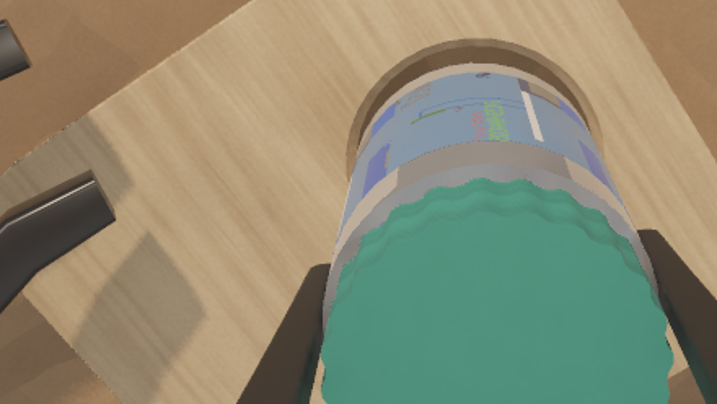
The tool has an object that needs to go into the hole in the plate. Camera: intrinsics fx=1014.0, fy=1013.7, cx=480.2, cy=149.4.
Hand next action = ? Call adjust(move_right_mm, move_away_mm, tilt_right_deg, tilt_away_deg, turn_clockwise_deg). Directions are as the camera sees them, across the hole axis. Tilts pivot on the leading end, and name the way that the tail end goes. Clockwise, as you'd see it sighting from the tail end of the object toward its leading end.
adjust(0.1, 0.0, 0, 0, 0)
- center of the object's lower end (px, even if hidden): [476, 179]
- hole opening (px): [475, 165]
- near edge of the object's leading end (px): [465, 71]
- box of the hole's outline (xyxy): [355, 48, 594, 273]
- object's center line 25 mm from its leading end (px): [482, 229]
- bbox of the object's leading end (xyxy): [365, 71, 586, 279]
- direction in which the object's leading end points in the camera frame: [-0.04, -0.32, 0.95]
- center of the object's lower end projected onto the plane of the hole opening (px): [475, 165]
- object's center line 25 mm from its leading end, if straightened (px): [482, 229]
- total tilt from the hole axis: 0.0 degrees
